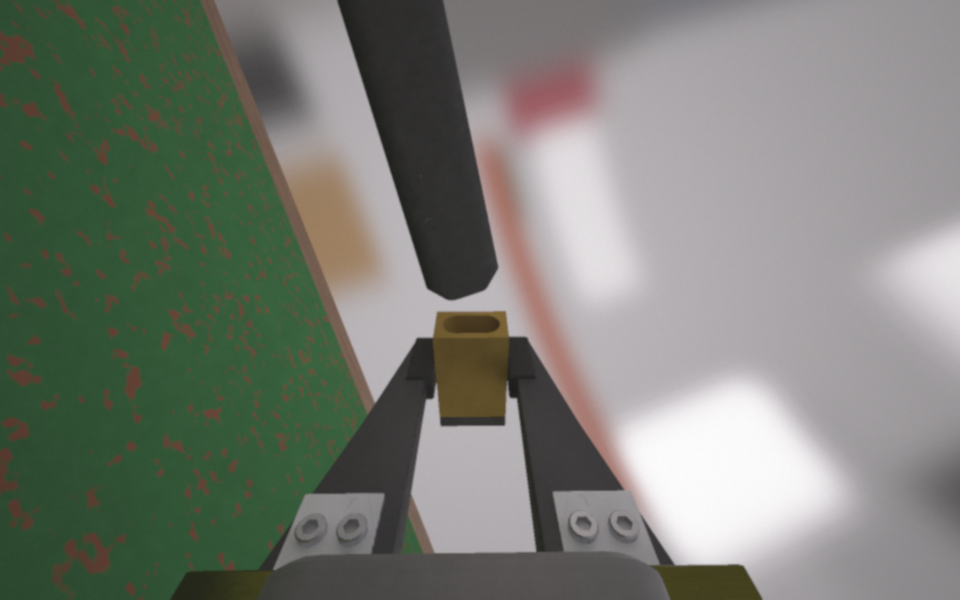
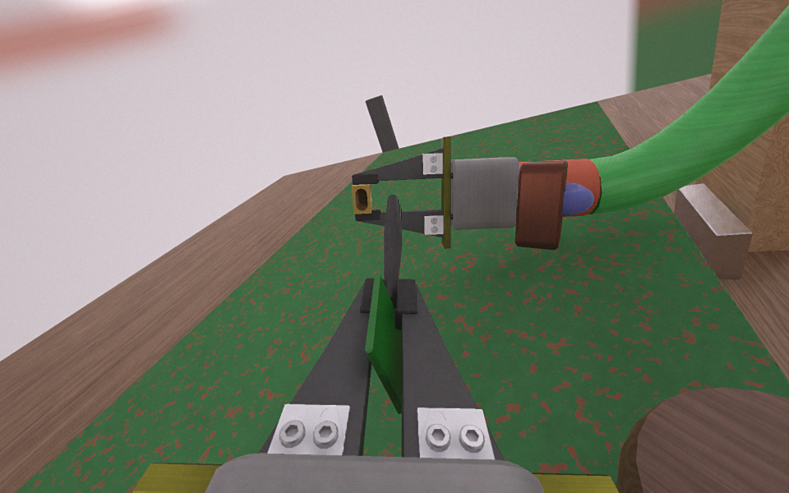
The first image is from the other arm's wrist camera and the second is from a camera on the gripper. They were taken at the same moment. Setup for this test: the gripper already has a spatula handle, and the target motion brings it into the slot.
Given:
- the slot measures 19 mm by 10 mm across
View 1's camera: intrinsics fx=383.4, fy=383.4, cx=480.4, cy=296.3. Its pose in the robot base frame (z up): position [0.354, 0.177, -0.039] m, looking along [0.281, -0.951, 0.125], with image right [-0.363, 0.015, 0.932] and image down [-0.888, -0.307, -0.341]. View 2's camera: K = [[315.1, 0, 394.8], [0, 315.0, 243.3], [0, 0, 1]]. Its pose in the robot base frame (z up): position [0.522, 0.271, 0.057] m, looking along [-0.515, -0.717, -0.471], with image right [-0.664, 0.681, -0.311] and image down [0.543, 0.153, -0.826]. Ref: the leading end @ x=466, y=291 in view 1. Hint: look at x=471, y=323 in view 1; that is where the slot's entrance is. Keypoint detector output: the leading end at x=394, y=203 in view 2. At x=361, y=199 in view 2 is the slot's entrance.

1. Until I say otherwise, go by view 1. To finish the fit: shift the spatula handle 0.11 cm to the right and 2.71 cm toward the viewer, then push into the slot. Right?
Not yet. That move goes the wrong way. Swing the spatula handle's rear end 11.7° to the right and 4.3° toward the viewer, pivoting on its leading end. Roll it 16.3° clockwise, as seen from its rear end. Move the spatula handle 0.11 cm to the right and 2.71 cm away from the viewer. Then slide it straight in.
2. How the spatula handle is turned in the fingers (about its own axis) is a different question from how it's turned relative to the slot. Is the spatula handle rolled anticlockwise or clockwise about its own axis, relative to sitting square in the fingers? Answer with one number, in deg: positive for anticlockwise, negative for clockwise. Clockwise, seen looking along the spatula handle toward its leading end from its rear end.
19.9
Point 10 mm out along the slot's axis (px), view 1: x=470, y=298
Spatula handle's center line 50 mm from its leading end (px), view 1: x=400, y=36
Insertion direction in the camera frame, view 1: [0.00, 0.85, 0.52]
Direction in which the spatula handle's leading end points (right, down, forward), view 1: [0.21, 0.87, 0.46]
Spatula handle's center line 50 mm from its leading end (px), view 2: x=393, y=230
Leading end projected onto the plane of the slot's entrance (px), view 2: x=393, y=198
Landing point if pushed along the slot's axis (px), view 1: x=468, y=382
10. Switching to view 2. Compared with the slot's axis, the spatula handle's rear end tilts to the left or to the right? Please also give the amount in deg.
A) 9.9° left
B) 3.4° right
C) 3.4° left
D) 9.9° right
C
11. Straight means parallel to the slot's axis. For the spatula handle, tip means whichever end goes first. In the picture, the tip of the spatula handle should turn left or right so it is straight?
left
